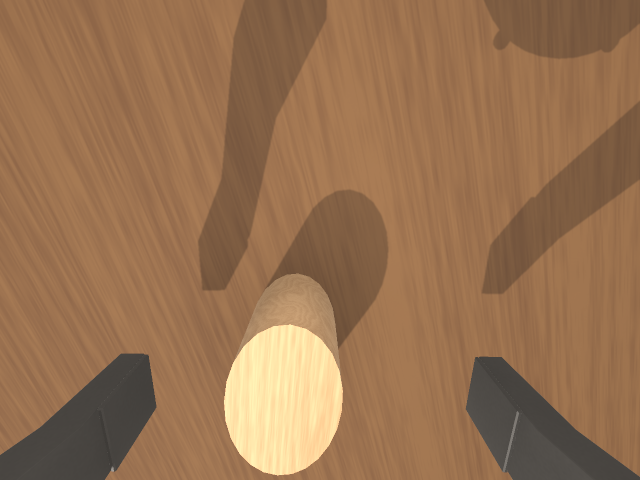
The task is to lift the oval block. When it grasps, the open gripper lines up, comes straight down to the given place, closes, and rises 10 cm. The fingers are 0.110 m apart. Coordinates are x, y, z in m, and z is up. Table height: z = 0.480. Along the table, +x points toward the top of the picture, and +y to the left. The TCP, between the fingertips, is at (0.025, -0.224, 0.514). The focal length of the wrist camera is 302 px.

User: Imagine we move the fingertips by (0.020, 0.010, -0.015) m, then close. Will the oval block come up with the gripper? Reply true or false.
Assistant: true

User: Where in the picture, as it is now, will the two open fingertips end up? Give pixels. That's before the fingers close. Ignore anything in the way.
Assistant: (138, 309) and (431, 312)

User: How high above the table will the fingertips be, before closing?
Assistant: 0.019 m
